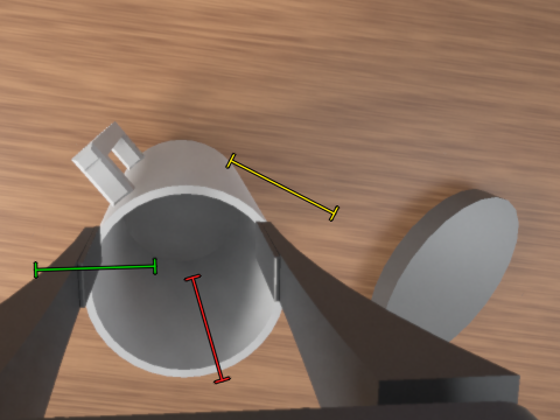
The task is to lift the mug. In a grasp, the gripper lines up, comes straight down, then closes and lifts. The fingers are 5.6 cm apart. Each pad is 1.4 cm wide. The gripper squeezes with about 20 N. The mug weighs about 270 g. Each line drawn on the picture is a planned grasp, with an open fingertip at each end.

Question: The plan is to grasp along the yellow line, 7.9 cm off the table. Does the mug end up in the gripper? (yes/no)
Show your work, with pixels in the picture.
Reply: Open fingertips: [230, 160] and [334, 213]
Way in: clear.
Between the pads: nothing. They close 0.2 cm to the side of it.
Answer: no
